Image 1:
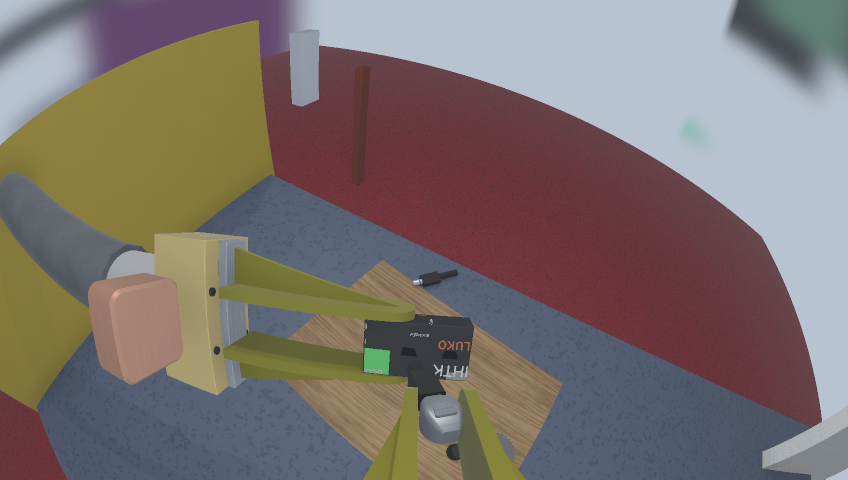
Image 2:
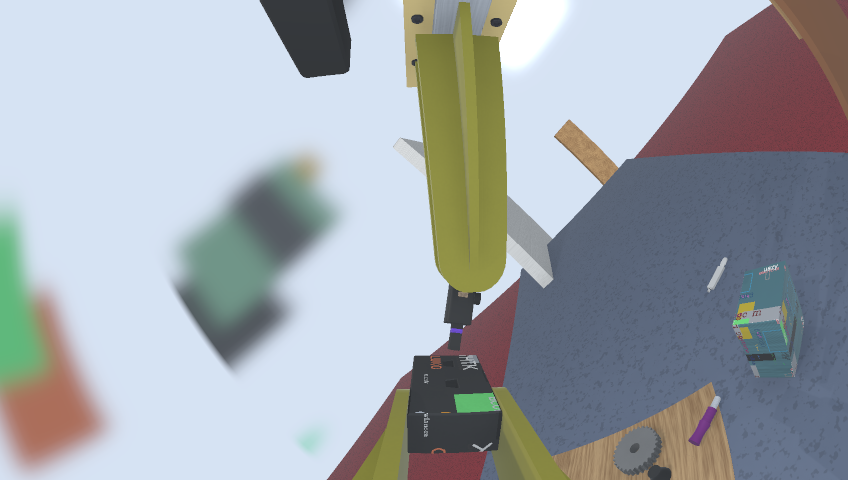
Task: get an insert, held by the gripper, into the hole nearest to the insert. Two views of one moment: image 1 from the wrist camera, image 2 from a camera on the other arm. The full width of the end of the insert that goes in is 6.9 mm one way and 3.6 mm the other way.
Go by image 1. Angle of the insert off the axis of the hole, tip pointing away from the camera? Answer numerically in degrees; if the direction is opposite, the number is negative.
-9
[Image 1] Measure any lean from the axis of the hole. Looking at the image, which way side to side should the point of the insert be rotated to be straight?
Right
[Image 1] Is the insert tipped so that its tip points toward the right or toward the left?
Its tip points toward the left.
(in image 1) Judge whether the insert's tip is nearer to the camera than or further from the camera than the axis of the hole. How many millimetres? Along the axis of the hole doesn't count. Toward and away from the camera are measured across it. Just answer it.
further, 0.3 mm
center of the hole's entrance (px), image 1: (408, 352)
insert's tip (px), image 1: (413, 364)
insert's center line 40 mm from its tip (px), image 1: (445, 427)
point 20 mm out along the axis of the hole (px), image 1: (406, 371)
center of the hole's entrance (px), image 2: (451, 383)
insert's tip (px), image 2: (453, 349)
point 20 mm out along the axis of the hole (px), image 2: (453, 332)
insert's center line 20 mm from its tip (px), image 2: (460, 297)
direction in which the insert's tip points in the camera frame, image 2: [-0.15, 0.94, -0.30]
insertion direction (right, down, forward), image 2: [0.00, 1.00, 0.00]
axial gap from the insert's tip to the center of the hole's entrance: 12.4 mm
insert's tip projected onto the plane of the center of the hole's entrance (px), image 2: (452, 379)
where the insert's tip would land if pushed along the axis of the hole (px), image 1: (414, 353)
